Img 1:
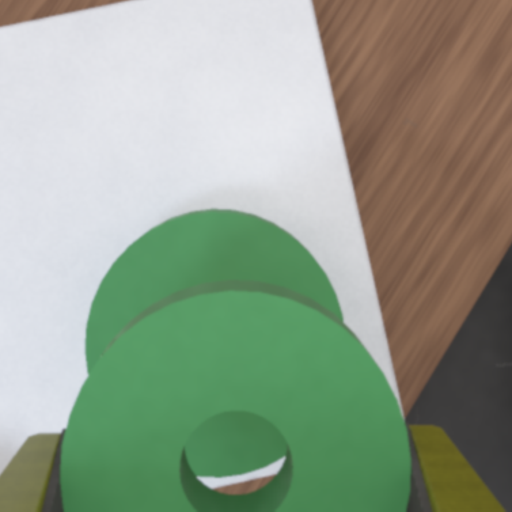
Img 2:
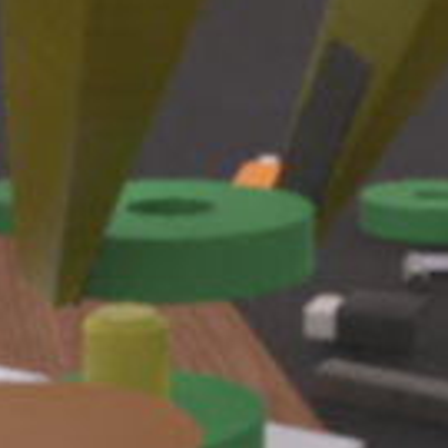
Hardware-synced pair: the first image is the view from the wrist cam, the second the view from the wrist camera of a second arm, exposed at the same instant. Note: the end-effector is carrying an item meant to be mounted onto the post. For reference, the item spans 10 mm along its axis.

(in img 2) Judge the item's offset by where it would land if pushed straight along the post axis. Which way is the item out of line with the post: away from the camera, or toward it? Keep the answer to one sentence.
It is out of line toward the camera.
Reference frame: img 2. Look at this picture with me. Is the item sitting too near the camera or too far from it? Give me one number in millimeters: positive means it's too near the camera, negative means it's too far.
+3.8 mm
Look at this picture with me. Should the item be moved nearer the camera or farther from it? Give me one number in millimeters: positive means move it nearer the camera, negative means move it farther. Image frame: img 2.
-3.8 mm
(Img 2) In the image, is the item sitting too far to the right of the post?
Yes
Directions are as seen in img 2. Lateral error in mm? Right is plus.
7.6 mm
